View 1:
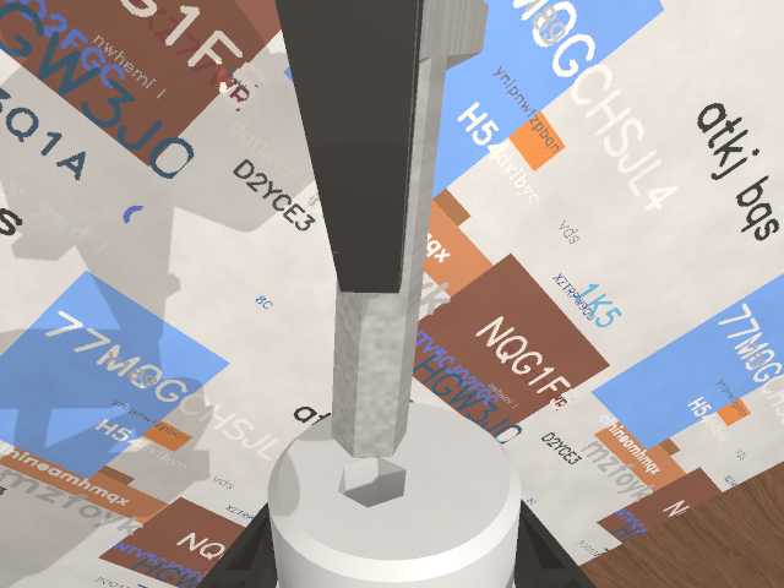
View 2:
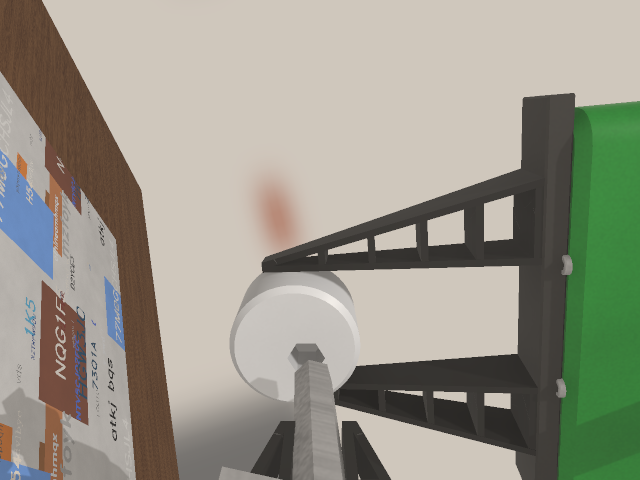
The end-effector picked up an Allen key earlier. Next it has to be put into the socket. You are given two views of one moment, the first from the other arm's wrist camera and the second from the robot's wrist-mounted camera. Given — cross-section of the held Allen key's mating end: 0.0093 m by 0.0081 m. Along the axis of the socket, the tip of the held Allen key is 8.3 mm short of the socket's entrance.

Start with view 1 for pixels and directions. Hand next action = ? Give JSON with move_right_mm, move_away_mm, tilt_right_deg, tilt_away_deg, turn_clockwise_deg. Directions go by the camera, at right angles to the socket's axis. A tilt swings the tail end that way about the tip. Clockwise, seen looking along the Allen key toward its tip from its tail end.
{"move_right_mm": 0.3, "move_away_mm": 1.9, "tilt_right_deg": -5, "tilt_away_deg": 3, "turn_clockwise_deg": -16}
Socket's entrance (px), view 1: (372, 480)
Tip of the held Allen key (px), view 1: (368, 437)
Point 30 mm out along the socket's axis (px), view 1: (365, 268)
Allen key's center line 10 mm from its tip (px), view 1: (373, 370)
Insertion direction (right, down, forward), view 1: [0.02, 0.92, 0.39]
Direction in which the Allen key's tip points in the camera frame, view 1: [-0.08, 0.90, 0.44]
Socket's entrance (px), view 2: (306, 358)
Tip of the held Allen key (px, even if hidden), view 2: (313, 376)
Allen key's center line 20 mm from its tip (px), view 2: (316, 422)
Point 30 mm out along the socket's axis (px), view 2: (302, 436)
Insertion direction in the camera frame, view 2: [0.00, -0.27, 0.96]
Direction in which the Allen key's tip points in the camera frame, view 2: [-0.04, -0.18, 0.98]
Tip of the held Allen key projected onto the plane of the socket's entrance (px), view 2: (313, 358)
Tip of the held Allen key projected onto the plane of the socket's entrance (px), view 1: (370, 490)

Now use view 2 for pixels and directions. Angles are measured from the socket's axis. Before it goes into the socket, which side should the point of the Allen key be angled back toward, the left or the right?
It should be angled back toward the right.

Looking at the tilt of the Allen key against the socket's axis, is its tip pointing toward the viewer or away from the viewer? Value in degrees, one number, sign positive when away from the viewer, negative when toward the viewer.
6

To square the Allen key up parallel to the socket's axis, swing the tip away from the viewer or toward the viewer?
Toward
